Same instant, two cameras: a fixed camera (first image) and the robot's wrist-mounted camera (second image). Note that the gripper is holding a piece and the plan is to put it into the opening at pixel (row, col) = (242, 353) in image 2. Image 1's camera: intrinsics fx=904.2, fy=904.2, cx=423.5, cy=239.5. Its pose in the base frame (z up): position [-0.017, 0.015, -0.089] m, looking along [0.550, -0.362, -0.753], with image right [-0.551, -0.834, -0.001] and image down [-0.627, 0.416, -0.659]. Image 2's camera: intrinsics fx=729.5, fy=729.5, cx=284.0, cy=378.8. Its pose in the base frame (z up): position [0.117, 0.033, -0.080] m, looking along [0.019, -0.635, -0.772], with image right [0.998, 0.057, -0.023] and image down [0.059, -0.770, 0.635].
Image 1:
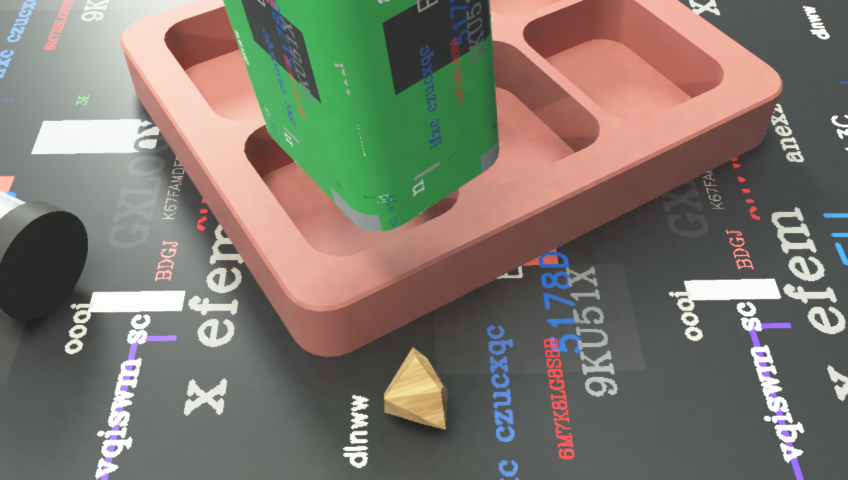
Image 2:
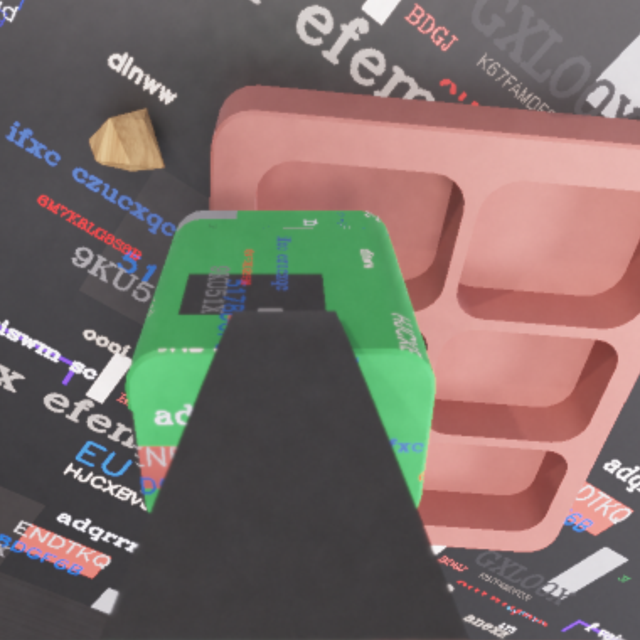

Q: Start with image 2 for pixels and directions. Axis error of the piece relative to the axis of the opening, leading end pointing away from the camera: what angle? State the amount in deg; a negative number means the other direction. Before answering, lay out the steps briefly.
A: Leading end at [281, 285]
10 mm back along its center line: [281, 304]
If it were straight, that would be at [280, 308]
The difference has a component of 4.2 px nearer to the camera
At about 3.62 px/mm, that's 4.2 / 3.62 = 1.2 mm
Its tail end leans asin(1.2 / 10) = 7° that way, so its leading end points further from the camera
=> +7
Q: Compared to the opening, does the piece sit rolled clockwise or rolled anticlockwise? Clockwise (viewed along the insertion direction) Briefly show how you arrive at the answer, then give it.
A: Across its leading end, its midline runs from [181, 285] to [381, 285]
Matched to the opening, that would run from [181, 277] to [381, 292]
So it's rolled about 5° anticlockwise
=> anticlockwise
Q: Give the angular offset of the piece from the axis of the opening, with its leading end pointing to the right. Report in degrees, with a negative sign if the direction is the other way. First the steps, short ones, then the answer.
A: Leading end at [281, 285]
10 mm back along its center line: [281, 304]
If it were straight, that would be at [280, 308]
The difference has a component of 1.3 px to the right
At about 4.32 px/mm, that's 1.3 / 4.32 = 0.3 mm
Its tail end leans asin(0.3 / 10) = 2° that way, so its leading end points to the left
=> -2
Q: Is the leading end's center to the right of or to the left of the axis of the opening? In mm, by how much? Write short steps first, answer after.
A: Leading end at [281, 285], opening at [353, 242]
Gap along the axis ≈ 25.3 mm
Pushed straight in, it lands at [284, 234]
Its miss has a component of 69.4 px to the left
Scale that way ≈ 3.71 px/mm
Offset = 69.4 / 3.71 = 18.7 mm
=> 18.7 mm left
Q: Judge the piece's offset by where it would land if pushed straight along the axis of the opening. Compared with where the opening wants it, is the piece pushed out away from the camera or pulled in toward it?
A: Pulled in
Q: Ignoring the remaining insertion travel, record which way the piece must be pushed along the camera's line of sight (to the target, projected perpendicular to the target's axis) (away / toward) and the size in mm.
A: Away, 3.1 mm
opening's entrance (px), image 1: [349, 167]
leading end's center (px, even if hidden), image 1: [380, 138]
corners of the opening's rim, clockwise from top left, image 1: [232, 137], [368, 84], [474, 199], [326, 268]
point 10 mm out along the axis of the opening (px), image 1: [346, 139]
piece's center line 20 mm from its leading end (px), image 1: [366, 72]
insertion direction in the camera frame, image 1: [0.00, 0.66, 0.75]
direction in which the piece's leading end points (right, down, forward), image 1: [0.11, 0.61, 0.78]
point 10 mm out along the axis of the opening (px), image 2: [355, 261]
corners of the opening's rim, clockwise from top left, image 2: [258, 157], [473, 176], [436, 315], [249, 300]
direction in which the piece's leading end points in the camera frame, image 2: [0.00, -0.54, 0.84]
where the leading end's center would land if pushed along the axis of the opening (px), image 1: [383, 212]
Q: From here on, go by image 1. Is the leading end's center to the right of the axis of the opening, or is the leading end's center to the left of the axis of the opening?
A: right
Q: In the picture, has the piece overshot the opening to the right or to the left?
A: It has overshot to the right.
